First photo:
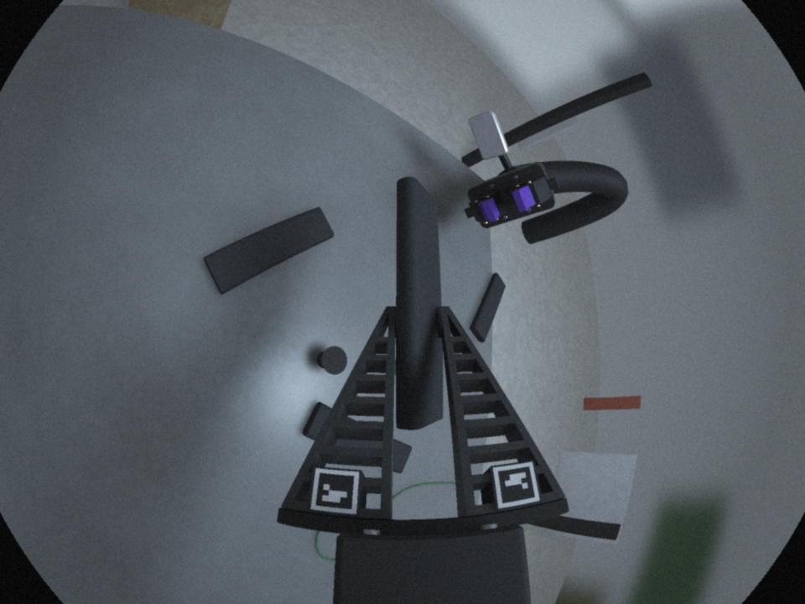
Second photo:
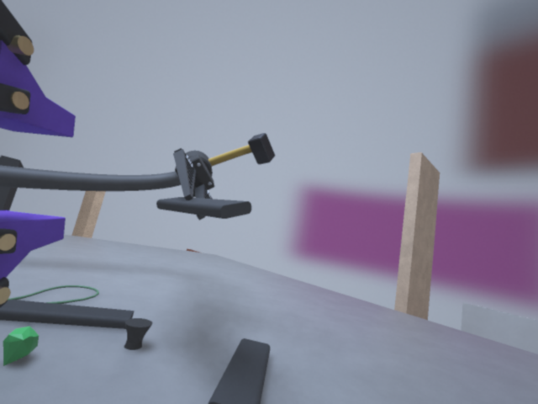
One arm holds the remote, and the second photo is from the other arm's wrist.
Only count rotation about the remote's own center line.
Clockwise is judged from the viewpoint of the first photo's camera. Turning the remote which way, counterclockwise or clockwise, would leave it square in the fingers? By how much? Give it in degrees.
29° clockwise
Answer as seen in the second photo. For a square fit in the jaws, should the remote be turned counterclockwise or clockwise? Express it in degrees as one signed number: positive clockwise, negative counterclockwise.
-29
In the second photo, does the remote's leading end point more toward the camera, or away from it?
toward
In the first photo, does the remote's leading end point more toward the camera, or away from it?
away
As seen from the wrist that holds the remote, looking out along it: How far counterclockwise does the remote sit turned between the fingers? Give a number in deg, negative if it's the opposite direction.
29
